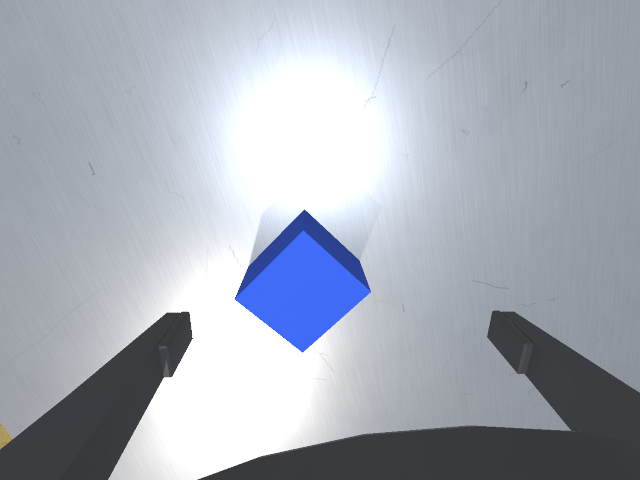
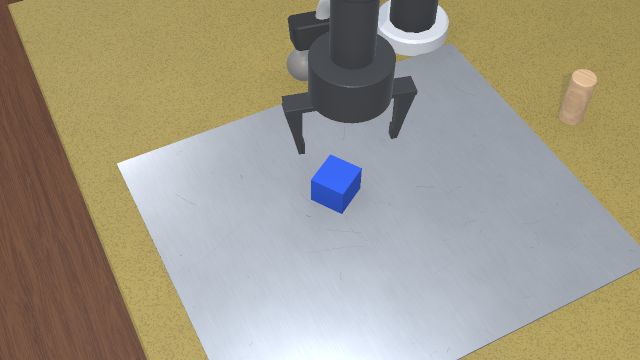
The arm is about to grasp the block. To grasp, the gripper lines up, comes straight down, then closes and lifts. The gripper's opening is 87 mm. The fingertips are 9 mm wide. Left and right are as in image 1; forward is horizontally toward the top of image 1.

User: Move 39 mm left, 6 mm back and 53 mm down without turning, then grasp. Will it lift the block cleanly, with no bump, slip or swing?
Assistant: No

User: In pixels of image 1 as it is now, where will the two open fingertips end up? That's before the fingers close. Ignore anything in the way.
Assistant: (143, 268) and (340, 269)

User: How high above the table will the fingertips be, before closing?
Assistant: 13 mm
